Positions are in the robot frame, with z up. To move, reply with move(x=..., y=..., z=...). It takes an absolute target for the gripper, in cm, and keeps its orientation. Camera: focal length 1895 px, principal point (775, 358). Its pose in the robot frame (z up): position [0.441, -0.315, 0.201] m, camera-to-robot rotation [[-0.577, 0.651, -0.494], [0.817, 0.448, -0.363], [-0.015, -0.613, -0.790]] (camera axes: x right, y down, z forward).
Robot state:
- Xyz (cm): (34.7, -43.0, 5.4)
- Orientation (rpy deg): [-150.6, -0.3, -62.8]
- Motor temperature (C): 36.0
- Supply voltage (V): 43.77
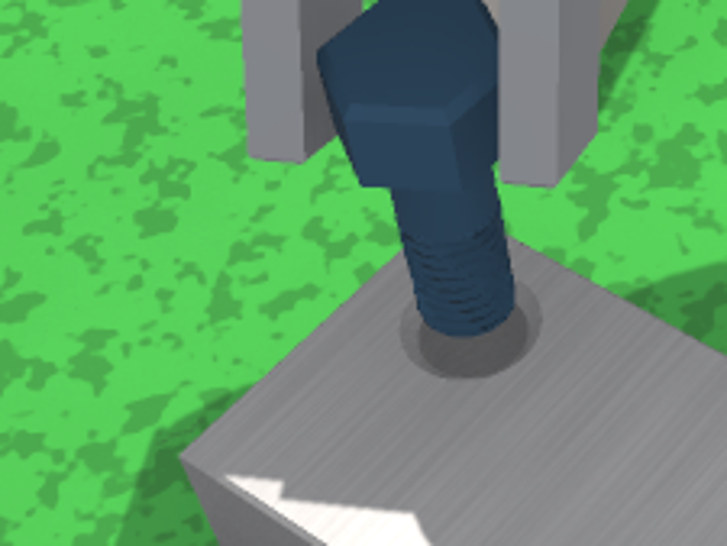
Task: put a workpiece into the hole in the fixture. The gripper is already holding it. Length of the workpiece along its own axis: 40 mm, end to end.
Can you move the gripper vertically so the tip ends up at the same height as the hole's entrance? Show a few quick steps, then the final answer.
Now at (34.7, -43.0, 5.4)
Move by (0.0, 0.0, -0.4)
x: 34.7 + 0.0 = 34.7
y: -43.0 + 0.0 = -43.0
z: 5.4 - 0.4 = 5.0
=> move(x=34.7, y=-43.0, z=5.0)
